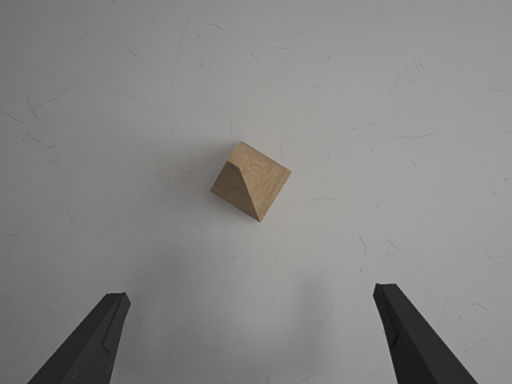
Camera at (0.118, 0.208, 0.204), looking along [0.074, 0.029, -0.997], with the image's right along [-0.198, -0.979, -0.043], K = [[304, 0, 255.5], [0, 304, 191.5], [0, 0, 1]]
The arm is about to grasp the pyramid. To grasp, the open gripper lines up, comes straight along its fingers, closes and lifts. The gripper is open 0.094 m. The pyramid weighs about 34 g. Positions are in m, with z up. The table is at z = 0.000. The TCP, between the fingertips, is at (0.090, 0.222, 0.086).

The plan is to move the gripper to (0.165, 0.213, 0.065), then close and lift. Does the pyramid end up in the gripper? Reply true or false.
true
